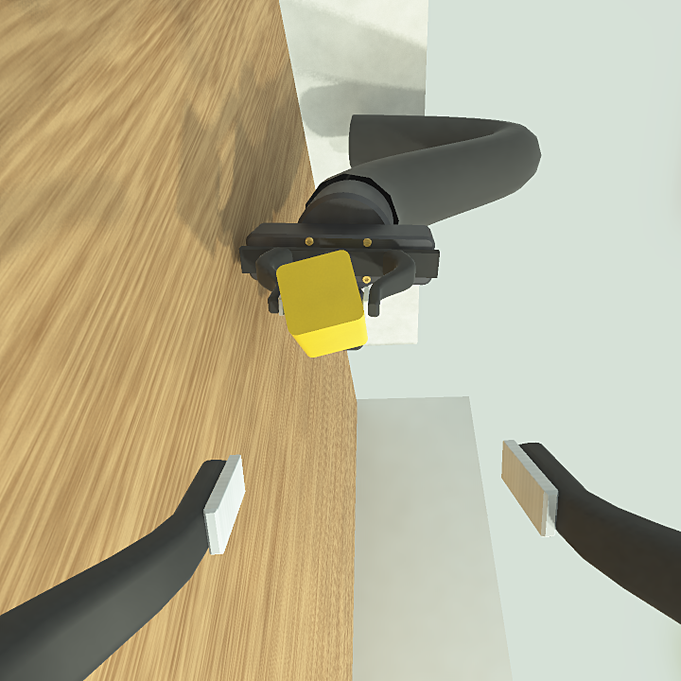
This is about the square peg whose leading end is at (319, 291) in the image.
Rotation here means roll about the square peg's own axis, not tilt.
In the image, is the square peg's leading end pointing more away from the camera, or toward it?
toward
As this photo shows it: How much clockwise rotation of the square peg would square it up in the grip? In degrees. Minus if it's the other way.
17
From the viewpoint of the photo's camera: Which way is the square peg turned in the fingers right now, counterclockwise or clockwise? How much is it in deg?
counterclockwise, 17°
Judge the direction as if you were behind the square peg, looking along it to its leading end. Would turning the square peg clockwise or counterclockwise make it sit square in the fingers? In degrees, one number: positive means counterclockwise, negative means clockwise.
17
